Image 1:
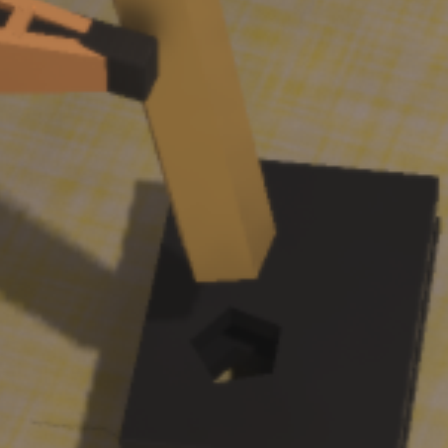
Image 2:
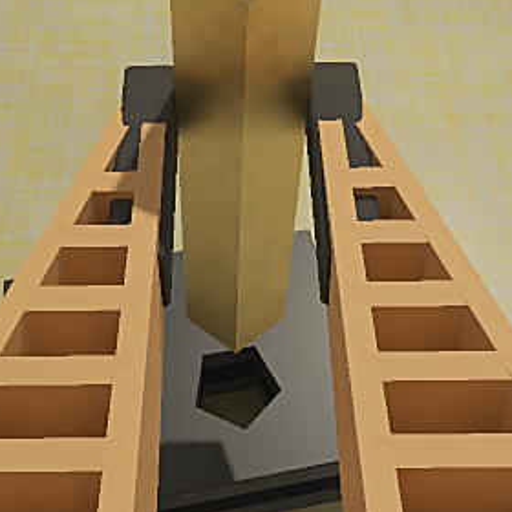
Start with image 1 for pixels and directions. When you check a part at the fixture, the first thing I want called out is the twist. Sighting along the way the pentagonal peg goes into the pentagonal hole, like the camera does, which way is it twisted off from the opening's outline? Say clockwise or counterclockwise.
clockwise

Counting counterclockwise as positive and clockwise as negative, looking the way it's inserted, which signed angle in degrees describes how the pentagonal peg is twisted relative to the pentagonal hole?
-10.6°

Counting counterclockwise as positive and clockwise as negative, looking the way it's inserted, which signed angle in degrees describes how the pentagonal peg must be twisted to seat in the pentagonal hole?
10.6°

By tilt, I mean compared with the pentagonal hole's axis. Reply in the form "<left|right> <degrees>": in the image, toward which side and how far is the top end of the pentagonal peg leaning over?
left 5.5
